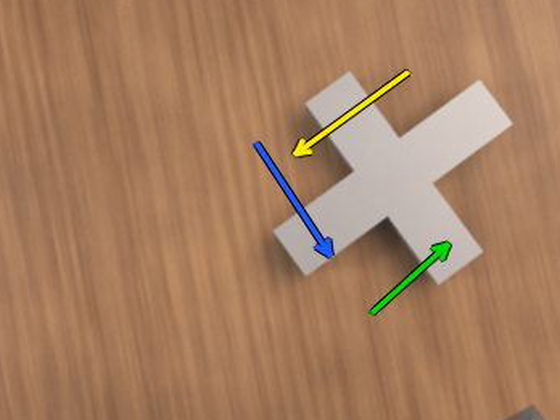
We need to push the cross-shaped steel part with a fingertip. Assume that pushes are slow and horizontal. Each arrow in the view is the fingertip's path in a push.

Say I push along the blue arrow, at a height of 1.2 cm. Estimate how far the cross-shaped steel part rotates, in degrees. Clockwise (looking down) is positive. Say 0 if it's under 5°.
-30
